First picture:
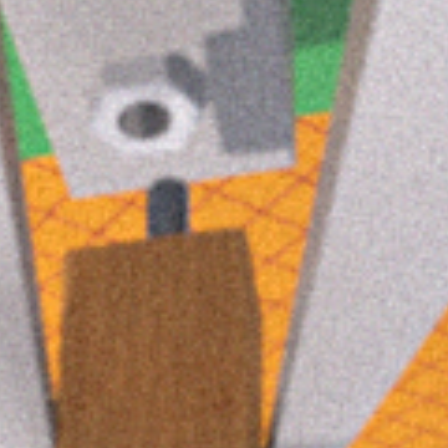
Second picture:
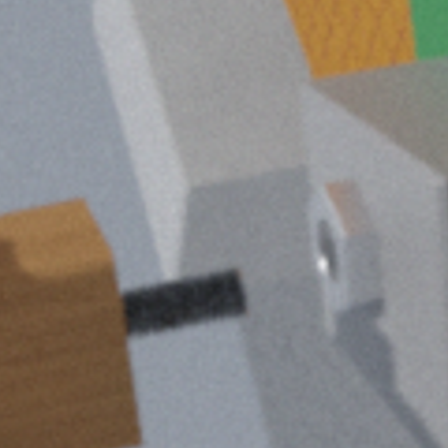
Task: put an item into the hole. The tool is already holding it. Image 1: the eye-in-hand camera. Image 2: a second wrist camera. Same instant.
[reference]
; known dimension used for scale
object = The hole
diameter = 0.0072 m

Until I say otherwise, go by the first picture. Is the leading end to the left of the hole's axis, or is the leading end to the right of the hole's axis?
Right
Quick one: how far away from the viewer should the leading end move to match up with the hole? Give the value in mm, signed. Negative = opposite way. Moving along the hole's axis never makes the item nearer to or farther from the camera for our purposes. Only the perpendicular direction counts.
-0.8
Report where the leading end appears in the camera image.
(168, 190)
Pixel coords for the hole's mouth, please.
(144, 122)
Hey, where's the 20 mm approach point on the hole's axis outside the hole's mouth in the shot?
(141, 253)
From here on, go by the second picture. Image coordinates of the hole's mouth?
(327, 251)
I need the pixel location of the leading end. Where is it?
(242, 291)
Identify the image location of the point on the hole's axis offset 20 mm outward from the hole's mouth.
(154, 286)
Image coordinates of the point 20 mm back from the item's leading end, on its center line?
(68, 326)
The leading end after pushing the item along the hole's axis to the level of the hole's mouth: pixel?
(326, 274)
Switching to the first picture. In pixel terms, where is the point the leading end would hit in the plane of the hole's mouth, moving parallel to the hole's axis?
(170, 125)
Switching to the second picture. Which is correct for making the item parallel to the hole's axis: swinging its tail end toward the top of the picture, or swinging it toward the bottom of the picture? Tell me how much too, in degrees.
0°
